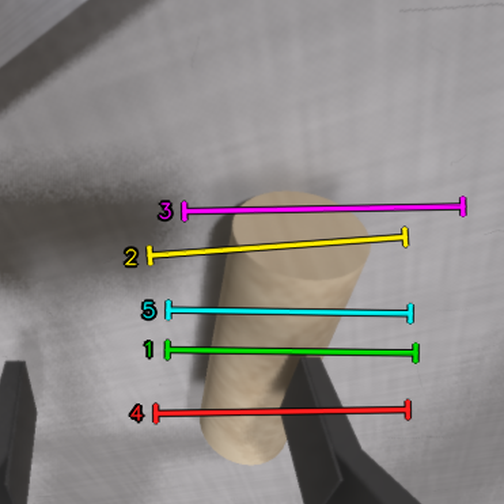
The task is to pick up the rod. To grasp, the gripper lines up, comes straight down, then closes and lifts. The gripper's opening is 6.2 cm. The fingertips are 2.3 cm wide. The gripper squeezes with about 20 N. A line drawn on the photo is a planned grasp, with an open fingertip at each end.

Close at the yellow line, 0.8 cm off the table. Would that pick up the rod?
Yes.
